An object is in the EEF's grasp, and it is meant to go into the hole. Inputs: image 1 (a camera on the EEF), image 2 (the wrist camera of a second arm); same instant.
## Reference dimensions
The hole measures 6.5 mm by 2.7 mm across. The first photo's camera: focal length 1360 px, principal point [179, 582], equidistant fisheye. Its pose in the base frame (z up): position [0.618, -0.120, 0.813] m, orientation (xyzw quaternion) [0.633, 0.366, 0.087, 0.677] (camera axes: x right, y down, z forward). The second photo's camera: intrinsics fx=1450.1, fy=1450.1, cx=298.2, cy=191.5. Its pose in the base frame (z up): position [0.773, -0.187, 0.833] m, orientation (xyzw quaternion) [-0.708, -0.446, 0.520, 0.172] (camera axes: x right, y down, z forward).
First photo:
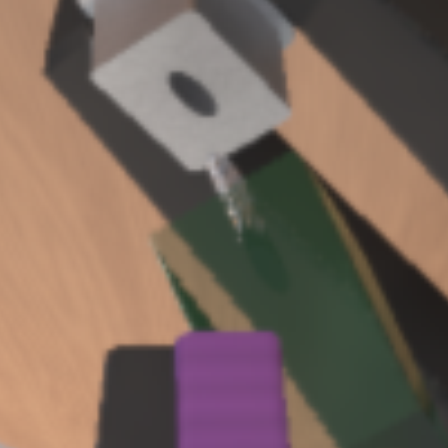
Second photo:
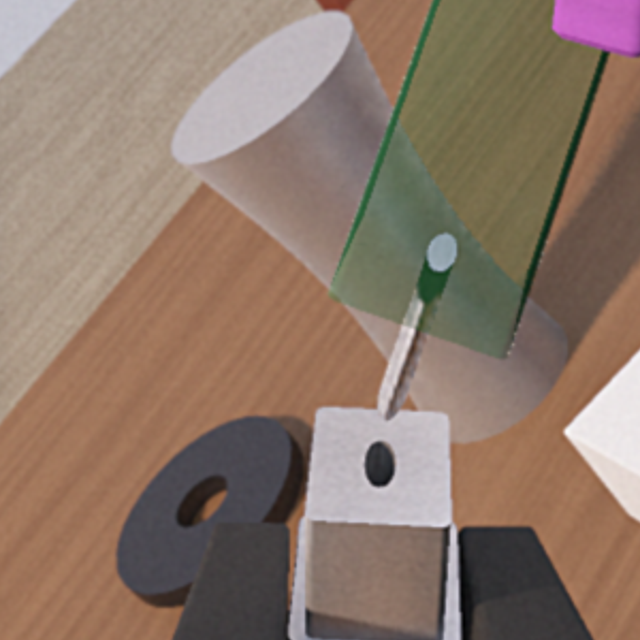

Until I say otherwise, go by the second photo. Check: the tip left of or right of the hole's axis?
Right
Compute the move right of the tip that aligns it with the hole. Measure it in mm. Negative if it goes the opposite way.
-0.6
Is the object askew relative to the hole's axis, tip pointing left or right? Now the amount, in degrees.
14.0° left
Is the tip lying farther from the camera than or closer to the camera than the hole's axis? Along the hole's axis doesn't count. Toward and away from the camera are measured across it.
Closer
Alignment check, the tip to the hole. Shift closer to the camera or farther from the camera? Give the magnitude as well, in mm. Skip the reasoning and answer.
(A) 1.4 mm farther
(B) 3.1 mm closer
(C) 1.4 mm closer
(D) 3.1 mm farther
D
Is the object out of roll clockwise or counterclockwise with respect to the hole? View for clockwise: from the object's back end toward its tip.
Clockwise
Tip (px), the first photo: [224, 171]
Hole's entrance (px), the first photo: [193, 94]
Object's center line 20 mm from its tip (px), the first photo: [289, 311]
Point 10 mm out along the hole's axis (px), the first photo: [197, 166]
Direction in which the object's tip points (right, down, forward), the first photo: [-0.23, -0.75, 0.62]
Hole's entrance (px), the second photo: [380, 463]
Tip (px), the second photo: [389, 403]
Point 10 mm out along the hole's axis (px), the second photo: [383, 364]
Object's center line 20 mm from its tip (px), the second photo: [463, 190]
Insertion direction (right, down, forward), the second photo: [0.00, 0.89, 0.45]
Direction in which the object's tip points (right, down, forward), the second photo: [-0.24, 0.85, 0.47]
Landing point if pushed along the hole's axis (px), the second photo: [386, 487]
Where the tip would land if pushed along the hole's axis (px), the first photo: [219, 112]
